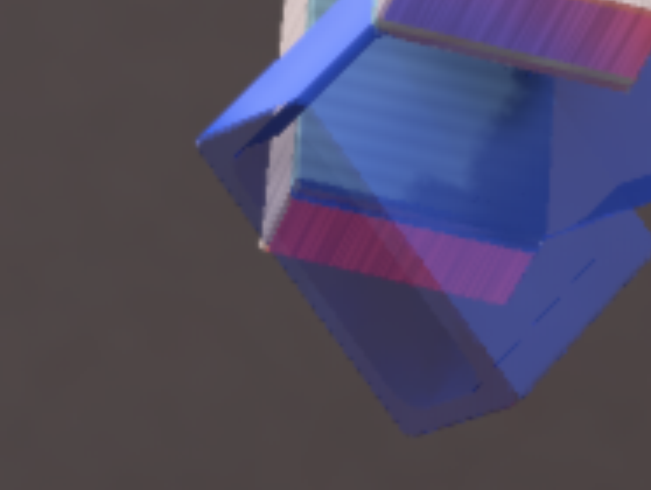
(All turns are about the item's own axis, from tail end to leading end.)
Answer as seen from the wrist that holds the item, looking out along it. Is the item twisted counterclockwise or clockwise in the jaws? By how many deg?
26° counterclockwise
